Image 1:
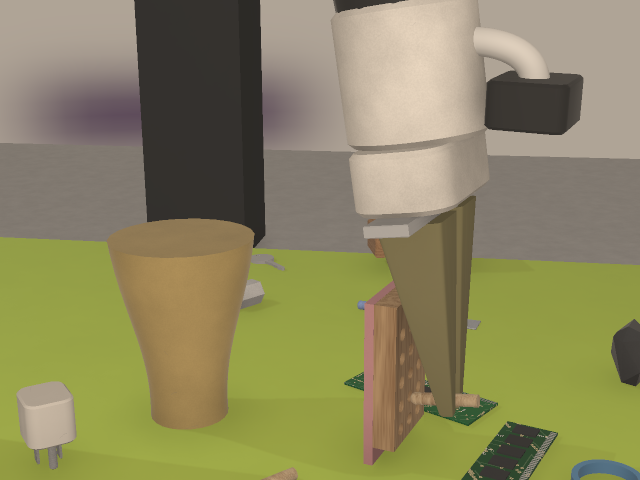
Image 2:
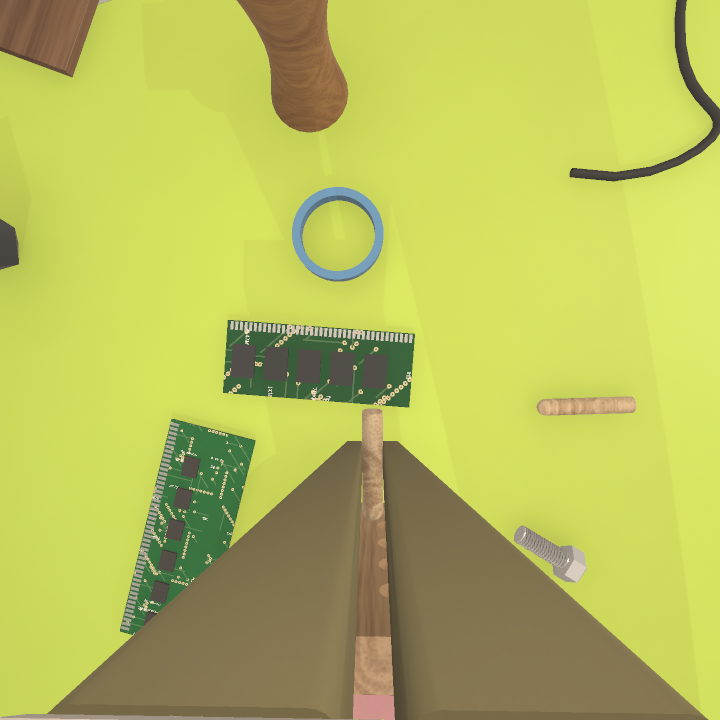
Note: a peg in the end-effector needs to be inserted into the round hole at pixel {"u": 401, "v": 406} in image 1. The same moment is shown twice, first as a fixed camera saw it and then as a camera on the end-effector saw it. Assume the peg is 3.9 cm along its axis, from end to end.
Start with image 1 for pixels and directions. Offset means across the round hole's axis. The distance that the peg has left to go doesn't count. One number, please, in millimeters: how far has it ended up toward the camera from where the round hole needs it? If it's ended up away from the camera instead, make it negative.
-3.3 mm
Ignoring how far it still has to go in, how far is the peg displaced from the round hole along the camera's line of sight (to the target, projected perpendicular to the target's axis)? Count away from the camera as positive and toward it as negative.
+3.3 mm
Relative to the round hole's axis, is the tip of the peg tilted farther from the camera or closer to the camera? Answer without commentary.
Farther
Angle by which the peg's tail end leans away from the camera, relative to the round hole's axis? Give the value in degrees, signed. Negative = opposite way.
-4
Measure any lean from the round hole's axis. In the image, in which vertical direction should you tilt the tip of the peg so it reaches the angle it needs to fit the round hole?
Up
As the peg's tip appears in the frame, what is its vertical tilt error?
Tip tilted down
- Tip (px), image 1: x=410, y=397
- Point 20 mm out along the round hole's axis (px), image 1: x=435, y=412
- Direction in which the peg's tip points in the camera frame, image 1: [-0.90, 0.03, 0.44]
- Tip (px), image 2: x=372, y=519
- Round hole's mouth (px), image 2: x=388, y=525
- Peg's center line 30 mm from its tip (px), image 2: x=372, y=436
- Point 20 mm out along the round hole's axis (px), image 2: x=388, y=469
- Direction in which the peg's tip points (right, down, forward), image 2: [0.01, 0.99, 0.17]
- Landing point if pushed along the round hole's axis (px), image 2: x=372, y=529
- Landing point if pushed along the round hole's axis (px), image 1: x=404, y=396
